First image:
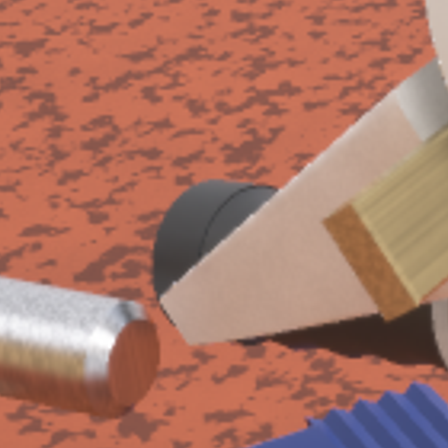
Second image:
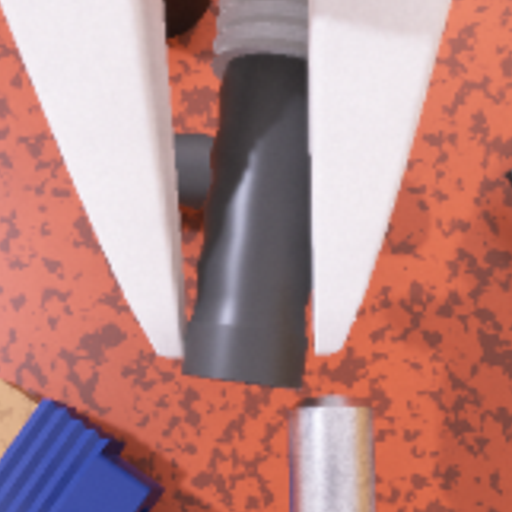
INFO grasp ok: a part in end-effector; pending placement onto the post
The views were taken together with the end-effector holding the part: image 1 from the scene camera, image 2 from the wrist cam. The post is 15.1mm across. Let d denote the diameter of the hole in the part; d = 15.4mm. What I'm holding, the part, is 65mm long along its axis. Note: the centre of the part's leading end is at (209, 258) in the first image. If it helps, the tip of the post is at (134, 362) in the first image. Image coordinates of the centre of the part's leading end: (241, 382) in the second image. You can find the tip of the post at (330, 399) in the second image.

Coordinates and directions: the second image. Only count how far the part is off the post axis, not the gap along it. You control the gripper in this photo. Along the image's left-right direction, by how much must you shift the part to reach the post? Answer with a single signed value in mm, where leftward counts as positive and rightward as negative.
-15 mm
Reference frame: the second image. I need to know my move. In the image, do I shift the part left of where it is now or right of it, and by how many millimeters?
Right of it, 15 mm
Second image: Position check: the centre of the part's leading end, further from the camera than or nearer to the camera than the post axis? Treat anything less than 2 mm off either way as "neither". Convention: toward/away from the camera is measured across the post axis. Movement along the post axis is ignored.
nearer
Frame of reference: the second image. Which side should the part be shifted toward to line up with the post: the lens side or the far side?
the far side
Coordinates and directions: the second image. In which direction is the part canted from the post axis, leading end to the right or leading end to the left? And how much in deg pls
8.7° left
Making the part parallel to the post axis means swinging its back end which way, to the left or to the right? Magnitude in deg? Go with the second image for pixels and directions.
8.7° left
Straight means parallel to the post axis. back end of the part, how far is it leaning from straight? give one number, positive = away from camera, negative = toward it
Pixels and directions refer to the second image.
-7.9°
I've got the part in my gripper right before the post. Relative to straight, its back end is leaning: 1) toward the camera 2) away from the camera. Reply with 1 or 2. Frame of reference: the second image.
1
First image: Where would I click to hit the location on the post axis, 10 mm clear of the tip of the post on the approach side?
(198, 375)
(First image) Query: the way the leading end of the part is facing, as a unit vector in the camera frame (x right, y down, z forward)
[-0.77, -0.05, 0.64]
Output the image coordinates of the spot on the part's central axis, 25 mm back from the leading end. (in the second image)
(260, 232)
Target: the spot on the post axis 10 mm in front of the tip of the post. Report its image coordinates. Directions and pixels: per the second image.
(328, 343)
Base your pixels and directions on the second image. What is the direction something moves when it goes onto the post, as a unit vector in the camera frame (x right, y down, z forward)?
[0.02, 1.00, -0.08]
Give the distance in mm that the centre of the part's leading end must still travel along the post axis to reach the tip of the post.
2 mm
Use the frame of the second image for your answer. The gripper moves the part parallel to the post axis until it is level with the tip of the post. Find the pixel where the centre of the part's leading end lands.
(241, 396)
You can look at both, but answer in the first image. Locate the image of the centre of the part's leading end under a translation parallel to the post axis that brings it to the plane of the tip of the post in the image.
(193, 256)
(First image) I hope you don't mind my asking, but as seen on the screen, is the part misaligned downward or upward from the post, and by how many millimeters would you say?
Upward, 15 mm
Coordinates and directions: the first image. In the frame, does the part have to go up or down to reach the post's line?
It has to go down in the frame.
